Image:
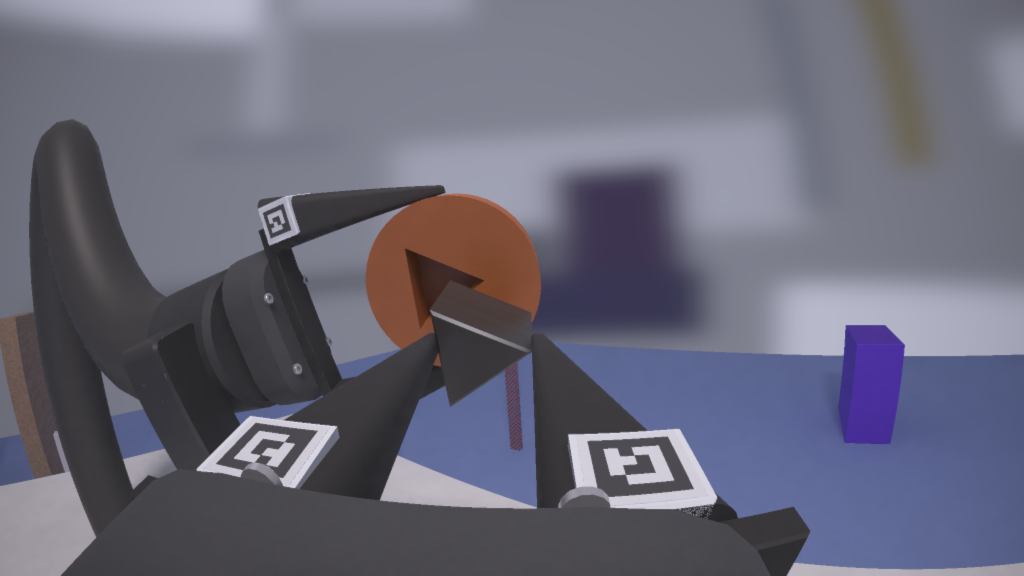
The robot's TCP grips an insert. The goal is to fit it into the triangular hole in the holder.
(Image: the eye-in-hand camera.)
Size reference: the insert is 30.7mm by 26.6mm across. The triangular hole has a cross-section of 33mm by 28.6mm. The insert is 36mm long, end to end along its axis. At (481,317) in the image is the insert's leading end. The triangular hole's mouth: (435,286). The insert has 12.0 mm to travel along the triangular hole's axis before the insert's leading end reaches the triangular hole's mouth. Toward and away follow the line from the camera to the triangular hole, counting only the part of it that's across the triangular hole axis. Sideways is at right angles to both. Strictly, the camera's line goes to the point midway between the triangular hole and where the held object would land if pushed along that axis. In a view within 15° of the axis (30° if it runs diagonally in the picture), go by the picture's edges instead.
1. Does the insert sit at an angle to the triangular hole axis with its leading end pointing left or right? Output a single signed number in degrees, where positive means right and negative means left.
0
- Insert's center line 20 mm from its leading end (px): (476,338)
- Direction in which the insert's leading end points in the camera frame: [0.04, -0.26, 0.97]
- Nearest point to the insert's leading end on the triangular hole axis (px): (429,295)
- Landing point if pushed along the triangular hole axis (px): (484,307)
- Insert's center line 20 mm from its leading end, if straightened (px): (476,338)
